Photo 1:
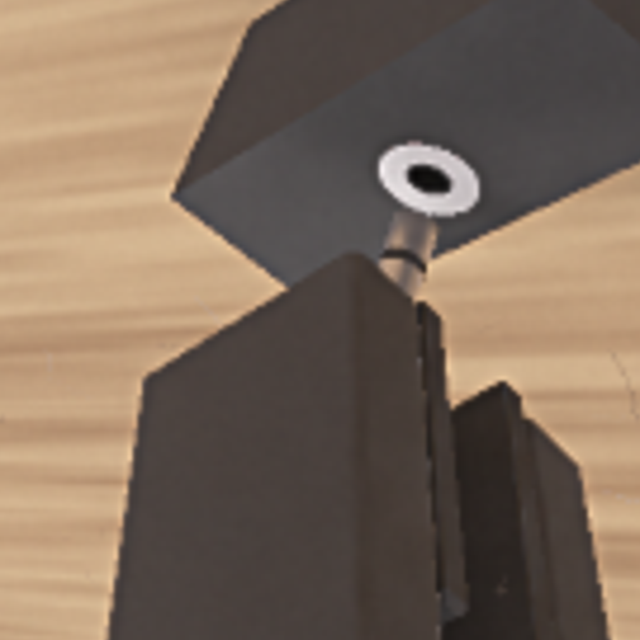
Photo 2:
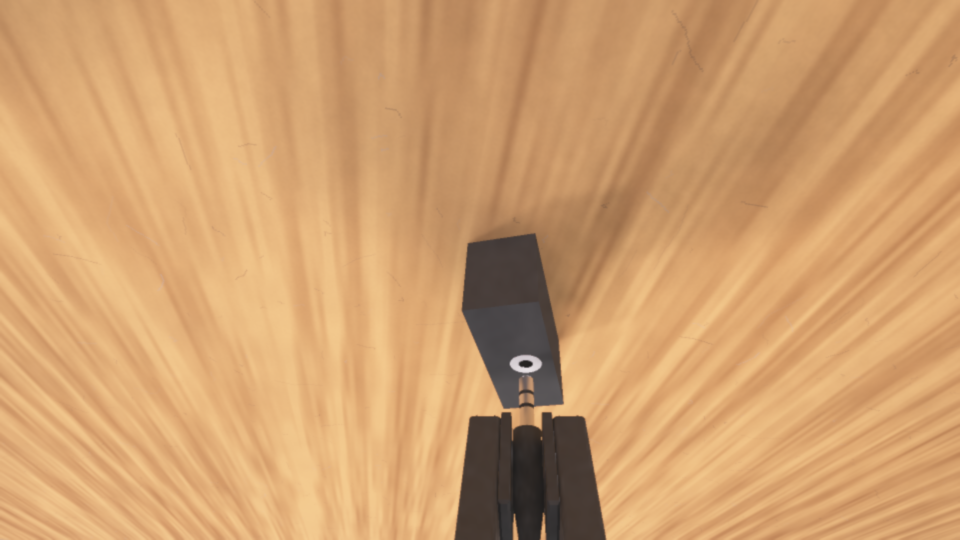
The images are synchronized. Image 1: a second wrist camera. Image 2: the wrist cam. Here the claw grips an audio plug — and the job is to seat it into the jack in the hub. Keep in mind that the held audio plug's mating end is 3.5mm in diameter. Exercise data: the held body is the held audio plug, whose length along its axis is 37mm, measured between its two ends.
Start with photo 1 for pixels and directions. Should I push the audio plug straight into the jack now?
Yes. It's lined up and straight, so push it straight in.
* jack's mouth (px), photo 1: (429, 179)
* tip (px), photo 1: (416, 219)
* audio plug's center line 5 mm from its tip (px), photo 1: (400, 271)
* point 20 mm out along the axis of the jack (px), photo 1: (361, 395)
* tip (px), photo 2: (526, 377)
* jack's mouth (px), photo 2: (525, 363)
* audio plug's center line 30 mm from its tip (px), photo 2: (528, 504)
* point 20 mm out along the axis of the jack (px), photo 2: (527, 439)
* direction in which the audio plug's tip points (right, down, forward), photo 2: [0.05, -0.73, 0.69]
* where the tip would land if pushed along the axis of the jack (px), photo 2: (525, 363)
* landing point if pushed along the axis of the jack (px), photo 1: (429, 179)
